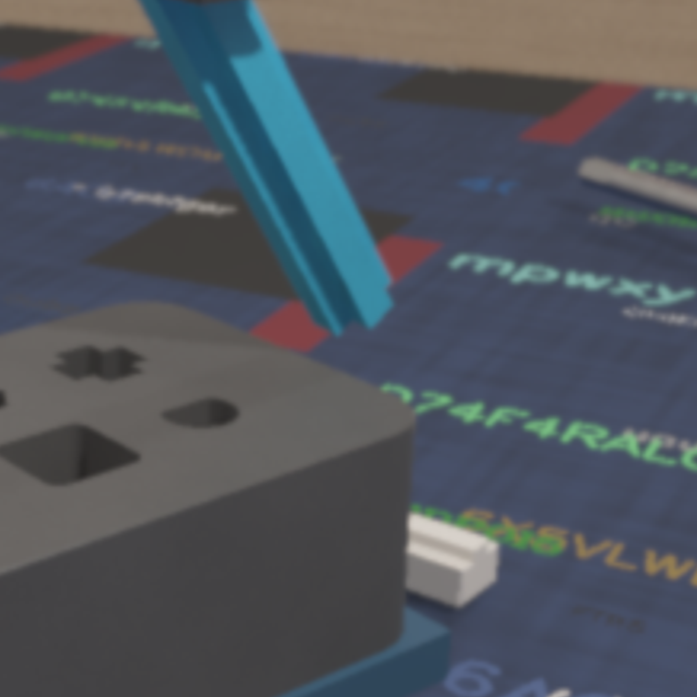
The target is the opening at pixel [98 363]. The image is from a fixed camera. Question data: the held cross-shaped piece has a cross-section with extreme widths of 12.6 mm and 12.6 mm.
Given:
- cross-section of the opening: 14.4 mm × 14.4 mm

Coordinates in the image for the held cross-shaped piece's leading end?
(352, 303)
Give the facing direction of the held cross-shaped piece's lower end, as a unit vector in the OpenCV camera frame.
[0.48, 0.67, 0.57]
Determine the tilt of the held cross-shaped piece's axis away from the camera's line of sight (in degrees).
47.3 deg
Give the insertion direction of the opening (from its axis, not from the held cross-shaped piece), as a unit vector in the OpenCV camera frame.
[0.04, 0.94, 0.33]
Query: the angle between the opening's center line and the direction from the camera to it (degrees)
68.0 deg
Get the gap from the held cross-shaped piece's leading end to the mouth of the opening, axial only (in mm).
7.6 mm
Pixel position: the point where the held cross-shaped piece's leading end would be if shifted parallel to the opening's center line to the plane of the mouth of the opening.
(350, 348)
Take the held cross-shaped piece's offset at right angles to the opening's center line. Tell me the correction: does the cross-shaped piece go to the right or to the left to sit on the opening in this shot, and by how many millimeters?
To the left, 39.0 millimeters
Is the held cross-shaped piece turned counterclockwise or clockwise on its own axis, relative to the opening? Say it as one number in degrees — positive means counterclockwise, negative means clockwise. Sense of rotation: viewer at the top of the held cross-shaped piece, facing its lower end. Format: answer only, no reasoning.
-3.1
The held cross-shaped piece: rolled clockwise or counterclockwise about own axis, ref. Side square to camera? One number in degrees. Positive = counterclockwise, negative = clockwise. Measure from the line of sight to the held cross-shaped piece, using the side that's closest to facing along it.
27.0
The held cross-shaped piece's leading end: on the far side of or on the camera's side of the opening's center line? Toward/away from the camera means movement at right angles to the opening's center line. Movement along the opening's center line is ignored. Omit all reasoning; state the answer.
far side
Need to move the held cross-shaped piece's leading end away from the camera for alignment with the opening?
no
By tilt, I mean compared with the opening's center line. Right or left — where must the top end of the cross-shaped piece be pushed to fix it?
It must be pushed to the right.
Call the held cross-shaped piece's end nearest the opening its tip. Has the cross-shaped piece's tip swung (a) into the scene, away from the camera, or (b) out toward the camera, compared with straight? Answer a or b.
a
